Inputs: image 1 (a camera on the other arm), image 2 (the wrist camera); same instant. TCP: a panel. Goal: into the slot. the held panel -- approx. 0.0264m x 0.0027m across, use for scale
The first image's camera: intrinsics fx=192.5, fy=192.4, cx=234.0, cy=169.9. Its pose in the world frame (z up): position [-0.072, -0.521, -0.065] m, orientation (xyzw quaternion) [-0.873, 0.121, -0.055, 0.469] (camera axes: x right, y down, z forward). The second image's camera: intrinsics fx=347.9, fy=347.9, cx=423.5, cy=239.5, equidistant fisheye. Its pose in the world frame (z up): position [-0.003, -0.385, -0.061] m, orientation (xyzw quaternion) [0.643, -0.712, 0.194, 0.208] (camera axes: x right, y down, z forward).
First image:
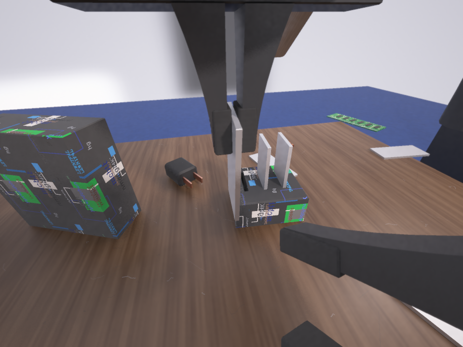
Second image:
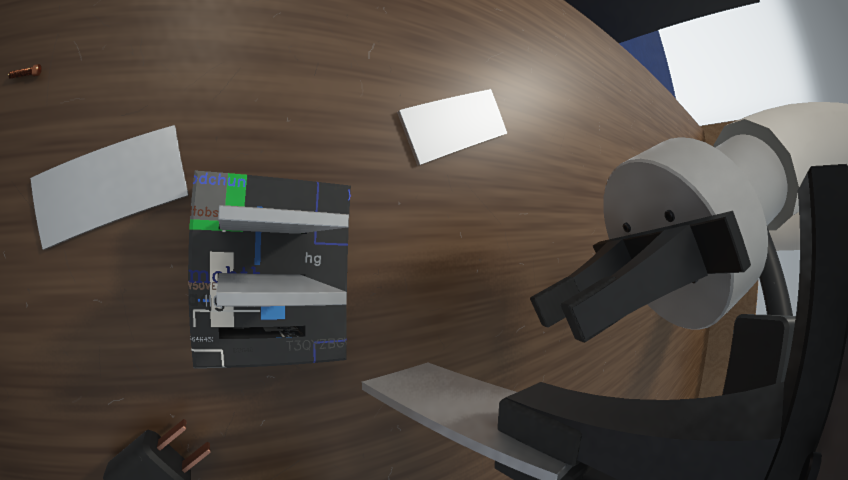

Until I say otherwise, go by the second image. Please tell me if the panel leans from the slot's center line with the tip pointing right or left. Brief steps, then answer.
Tip at [396, 375]
30 mm back along its center line: [467, 406]
If it were straight, that would be at [454, 411]
The difference has a component of 14.7 px right
At about 3.24 px/mm, that's 14.7 / 3.24 = 4.5 mm
Its tail end leans asin(4.5 / 30) = 9° that way, so its tip points left
Final answer: Left
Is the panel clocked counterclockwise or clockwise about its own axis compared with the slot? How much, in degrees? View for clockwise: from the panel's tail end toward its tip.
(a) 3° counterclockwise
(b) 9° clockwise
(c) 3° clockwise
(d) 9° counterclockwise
a
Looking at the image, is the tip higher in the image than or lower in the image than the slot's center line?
Lower
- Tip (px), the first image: [233, 203]
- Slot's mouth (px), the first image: [243, 181]
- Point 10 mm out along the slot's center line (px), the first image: [244, 171]
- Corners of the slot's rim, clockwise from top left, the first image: [239, 172], [243, 172], [248, 191], [244, 191]
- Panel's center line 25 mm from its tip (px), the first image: [233, 176]
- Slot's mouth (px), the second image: [262, 332]
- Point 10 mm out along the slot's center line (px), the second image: [267, 341]
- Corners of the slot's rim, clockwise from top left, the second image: [218, 327], [305, 325], [305, 336], [219, 339]
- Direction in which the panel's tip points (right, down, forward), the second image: [-0.67, 0.01, 0.75]
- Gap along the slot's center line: 12.4 mm
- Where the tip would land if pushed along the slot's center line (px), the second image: [379, 364]
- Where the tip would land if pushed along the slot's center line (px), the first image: [233, 217]
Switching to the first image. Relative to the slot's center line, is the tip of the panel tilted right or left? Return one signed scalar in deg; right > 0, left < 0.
-1
